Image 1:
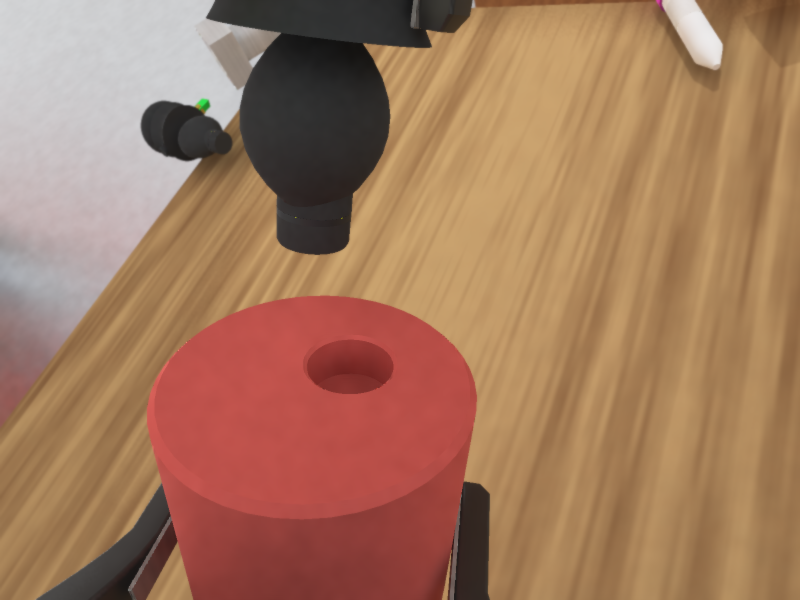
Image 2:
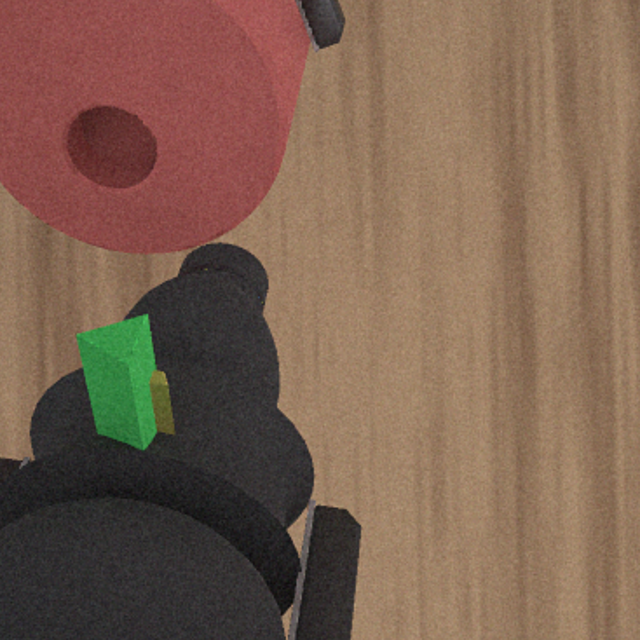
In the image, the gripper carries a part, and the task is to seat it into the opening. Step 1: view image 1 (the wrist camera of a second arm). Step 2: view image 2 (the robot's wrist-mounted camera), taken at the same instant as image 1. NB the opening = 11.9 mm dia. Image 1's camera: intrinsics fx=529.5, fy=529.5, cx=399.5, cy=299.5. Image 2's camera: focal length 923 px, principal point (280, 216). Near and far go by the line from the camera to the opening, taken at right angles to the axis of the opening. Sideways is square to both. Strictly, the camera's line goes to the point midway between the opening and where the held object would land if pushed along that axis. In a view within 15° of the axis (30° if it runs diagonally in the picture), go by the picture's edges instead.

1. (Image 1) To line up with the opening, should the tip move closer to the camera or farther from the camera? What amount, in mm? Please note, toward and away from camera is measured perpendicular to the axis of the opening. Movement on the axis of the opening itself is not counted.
19.6 mm closer

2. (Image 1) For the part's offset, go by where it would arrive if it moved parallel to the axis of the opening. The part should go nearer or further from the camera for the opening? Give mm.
Nearer, 19.6 mm.

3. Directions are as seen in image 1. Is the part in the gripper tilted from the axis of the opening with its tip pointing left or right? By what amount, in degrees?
4.0° left

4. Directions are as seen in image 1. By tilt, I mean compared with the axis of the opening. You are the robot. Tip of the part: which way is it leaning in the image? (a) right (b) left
b

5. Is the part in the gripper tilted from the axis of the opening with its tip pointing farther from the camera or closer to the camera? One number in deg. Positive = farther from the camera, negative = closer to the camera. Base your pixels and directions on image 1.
-2.7

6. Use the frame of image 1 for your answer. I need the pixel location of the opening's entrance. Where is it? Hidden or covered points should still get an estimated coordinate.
(350, 362)

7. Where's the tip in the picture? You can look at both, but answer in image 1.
(313, 240)

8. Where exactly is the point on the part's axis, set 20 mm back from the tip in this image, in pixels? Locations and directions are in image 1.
(319, 108)

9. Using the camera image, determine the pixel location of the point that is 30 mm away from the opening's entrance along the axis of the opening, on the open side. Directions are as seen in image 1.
(352, 142)

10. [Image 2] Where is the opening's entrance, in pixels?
(110, 150)

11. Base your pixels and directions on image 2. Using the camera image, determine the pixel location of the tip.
(225, 276)

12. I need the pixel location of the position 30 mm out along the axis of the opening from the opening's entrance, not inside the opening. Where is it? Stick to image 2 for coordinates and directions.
(32, 283)

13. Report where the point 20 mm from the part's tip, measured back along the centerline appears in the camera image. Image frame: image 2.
(191, 392)

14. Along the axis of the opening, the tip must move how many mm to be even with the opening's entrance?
9.0 mm

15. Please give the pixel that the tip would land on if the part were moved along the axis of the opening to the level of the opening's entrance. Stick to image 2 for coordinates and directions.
(235, 238)

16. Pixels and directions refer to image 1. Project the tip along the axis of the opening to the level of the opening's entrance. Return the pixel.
(314, 289)

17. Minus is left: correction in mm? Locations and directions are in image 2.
-19.6 mm

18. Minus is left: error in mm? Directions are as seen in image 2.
19.6 mm

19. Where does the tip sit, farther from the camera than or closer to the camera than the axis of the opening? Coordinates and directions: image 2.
farther

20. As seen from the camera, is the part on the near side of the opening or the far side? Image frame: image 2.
far
